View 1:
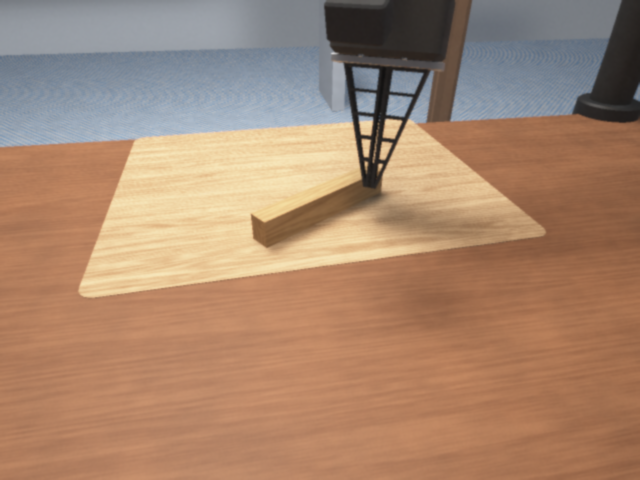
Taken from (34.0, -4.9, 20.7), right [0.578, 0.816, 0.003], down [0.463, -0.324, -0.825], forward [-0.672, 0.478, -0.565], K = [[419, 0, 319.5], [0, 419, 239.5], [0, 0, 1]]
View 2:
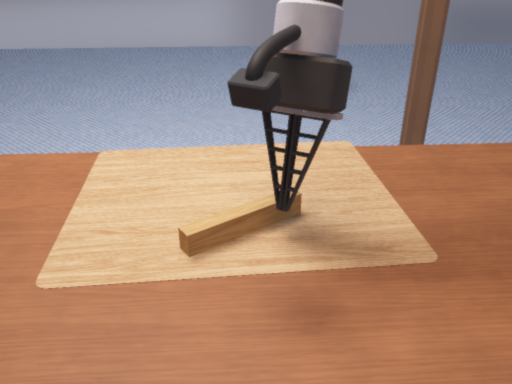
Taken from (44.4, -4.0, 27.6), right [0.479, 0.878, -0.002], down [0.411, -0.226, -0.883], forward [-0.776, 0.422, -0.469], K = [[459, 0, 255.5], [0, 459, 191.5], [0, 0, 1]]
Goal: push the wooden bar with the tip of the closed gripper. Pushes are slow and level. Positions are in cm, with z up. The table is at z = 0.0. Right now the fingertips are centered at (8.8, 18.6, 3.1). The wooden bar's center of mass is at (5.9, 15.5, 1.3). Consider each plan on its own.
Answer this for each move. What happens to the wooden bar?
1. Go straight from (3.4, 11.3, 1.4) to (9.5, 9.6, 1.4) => It slides, and turns counterclockwise by about 25° (seen from above).
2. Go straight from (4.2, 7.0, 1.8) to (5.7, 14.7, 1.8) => It slides, and turns counterclockwise by about 10° (seen from above).
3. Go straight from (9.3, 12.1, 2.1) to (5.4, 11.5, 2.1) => It slides, and turns clockwise by about 20° (seen from above).
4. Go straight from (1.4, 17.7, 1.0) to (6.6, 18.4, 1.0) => It slides, and turns clockwise by about 20° (seen from above).
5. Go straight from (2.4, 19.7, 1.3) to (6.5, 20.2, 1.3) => It slides, and turns clockwise by about 20° (seen from above).
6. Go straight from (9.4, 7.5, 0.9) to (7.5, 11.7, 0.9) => It slides along with almost no turn.
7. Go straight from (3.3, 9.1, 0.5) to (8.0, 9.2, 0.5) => It slides, and turns counterclockwise by about 20° (seen from above).
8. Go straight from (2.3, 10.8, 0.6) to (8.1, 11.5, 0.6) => It slides, and turns counterclockwise by about 25° (seen from above).
